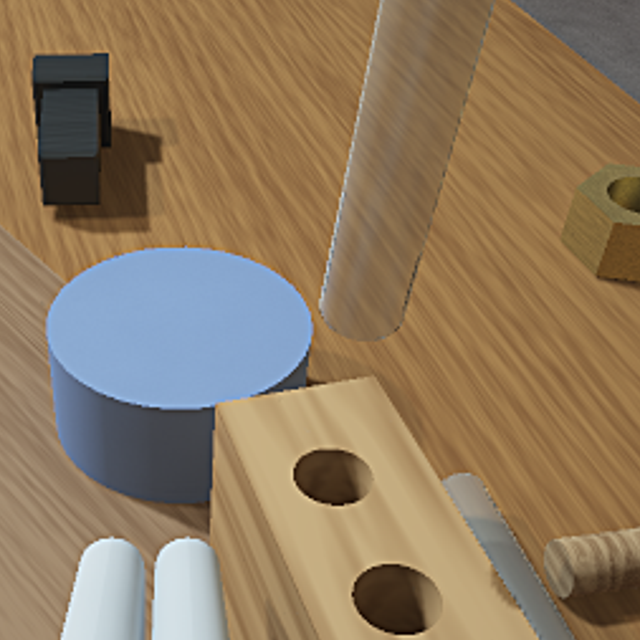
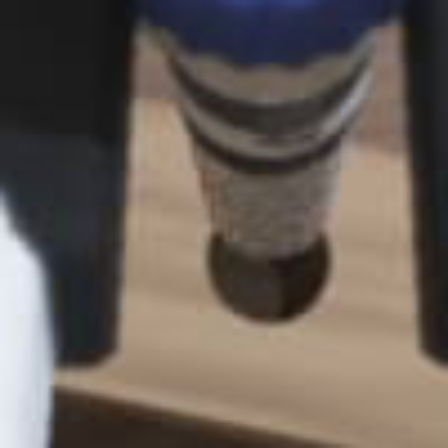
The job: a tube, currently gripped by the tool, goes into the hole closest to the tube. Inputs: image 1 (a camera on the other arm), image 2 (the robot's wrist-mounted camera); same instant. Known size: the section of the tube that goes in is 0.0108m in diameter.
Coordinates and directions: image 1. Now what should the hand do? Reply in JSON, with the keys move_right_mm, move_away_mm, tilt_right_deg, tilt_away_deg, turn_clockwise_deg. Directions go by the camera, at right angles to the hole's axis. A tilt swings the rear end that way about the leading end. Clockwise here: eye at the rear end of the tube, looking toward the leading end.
{"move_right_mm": -0.1, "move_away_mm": 4.0, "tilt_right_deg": -3, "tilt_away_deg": 4, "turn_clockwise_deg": 0}
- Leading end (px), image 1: (360, 315)
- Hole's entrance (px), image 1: (333, 476)
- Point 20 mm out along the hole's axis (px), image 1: (349, 376)
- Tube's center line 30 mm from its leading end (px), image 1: (412, 101)
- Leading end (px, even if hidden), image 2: (268, 192)
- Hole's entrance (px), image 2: (268, 259)
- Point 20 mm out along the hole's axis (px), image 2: (290, 239)
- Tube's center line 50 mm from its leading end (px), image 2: (268, 91)
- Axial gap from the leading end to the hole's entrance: 33.4 mm
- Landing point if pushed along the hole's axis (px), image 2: (236, 233)
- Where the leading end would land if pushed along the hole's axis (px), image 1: (331, 494)
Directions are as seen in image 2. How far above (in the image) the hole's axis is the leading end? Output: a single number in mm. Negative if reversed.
2.4
